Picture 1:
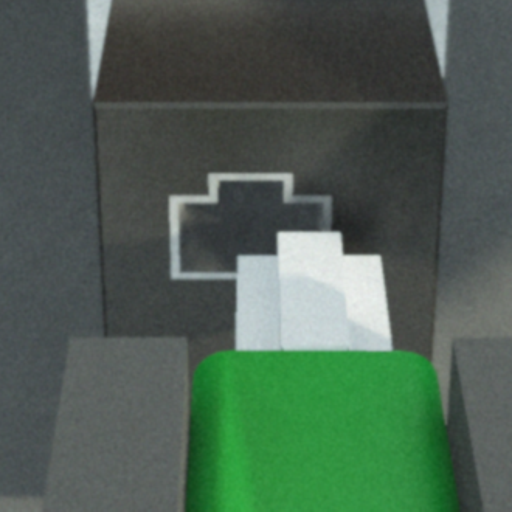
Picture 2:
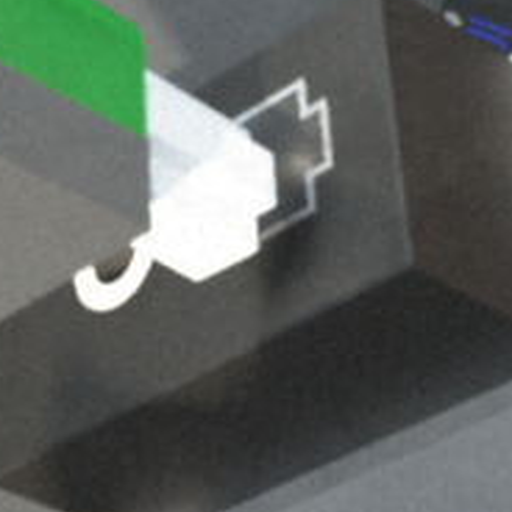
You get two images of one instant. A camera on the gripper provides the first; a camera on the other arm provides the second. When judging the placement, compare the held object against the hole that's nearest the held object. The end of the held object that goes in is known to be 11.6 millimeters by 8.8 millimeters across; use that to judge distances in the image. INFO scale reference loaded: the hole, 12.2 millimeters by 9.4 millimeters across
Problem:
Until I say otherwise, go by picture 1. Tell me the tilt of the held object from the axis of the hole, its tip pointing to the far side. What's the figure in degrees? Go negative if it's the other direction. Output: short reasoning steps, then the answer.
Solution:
Tip at (308, 287)
20 mm back along its center line: (316, 456)
If it were straight, that would be at (317, 466)
The difference has a component of 10.4 px to the near side
At about 10.77 px/mm, that's 10.4 / 10.77 = 1.0 mm
Its tail end leans asin(1.0 / 20) = 3° that way, so its tip points to the far side
Final answer: 3
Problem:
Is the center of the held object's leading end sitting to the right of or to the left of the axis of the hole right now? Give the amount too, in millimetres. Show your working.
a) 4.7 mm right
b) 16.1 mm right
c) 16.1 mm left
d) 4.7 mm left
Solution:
Tip at (308, 287), hole at (250, 237)
Gap along the axis ≈ 3.7 mm
Pushed straight in, it lands at (306, 260)
Its miss has a component of 55.6 px right
Scale that way ≈ 11.8 px/mm
Offset = 55.6 / 11.8 = 4.7 mm
Final answer: a
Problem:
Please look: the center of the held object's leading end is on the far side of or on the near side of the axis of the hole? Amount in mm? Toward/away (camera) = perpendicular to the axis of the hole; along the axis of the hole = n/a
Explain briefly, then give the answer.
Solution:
Picture 1: tip at (308, 287), hole at (250, 237)
Picture 2: tip at (225, 206), hole at (272, 164)
Let g be the gap along the axis, d the offset away from picture 1's camera, and s the offset to the right in picture 1
s ≈ 4.7 mm
In picture 1 it looks 4.1 mm out along the axis: 0.59 g + 0.81 d - 0.02 s = 4.1
In picture 2 it looks 5.0 mm across the axis (down is positive): 0.74 d + 0.68 s = 5.0
Solving: g = 3.8 mm, d = 2.4 mm
Final answer: far side, 2.4 mm
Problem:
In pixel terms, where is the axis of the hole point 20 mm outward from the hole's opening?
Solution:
(250, 404)
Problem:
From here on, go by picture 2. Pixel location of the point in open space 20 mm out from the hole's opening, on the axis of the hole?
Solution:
(99, 71)
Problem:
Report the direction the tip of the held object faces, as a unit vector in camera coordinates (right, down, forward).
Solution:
[0.73, 0.43, 0.54]
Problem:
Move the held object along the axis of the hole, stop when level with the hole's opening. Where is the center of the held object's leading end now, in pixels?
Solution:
(256, 222)
